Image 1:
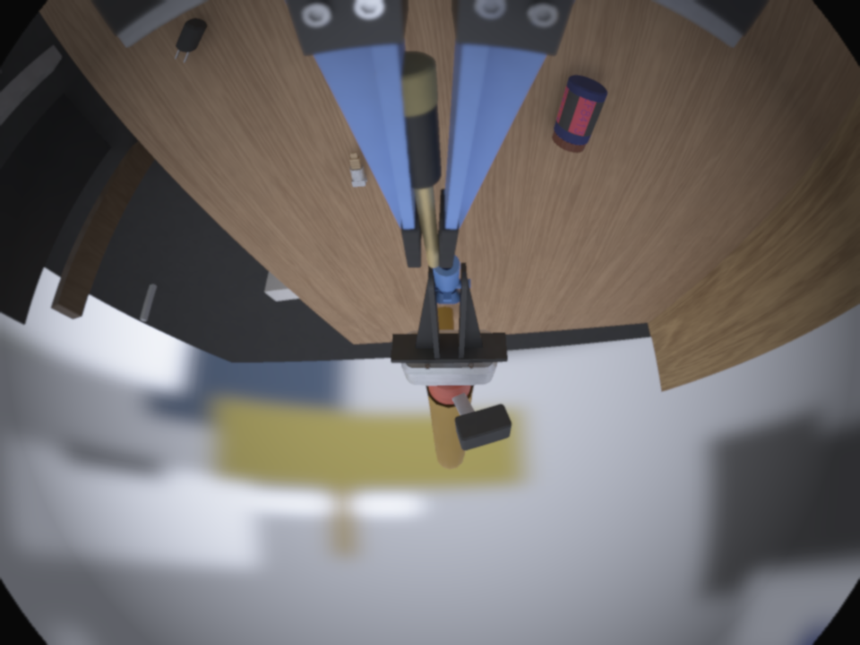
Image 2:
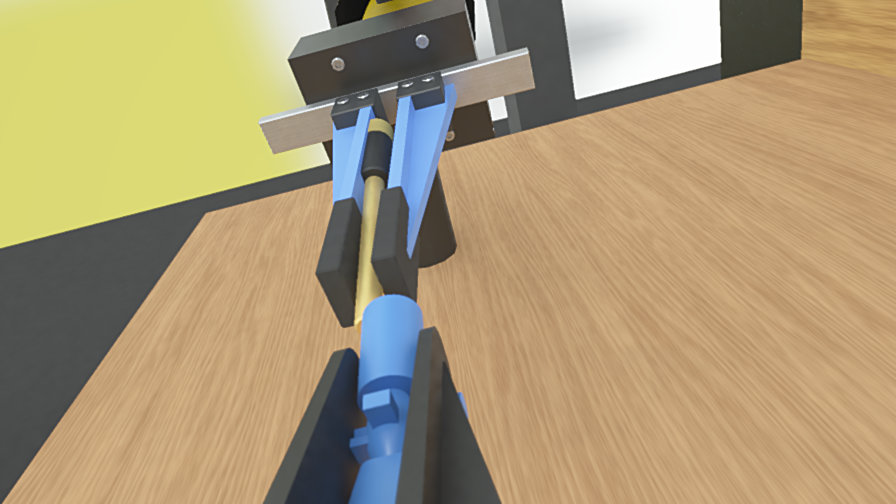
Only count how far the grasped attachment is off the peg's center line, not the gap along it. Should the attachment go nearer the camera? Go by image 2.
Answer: No

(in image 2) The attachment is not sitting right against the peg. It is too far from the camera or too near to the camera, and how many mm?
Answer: Too near to the camera, by 2.9 mm.

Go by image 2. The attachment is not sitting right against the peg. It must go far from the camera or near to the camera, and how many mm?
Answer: Far from the camera, by 2.9 mm.

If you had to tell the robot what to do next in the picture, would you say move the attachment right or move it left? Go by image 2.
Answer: I'd say move it left.
